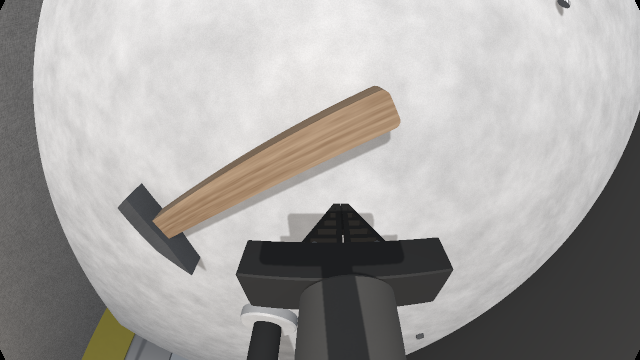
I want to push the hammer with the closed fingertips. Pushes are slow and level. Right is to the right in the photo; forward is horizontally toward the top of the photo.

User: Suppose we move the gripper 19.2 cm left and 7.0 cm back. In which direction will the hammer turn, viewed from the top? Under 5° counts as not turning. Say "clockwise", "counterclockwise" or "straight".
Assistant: clockwise

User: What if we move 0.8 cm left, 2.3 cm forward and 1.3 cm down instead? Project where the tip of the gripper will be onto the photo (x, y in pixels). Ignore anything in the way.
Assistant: (330, 171)
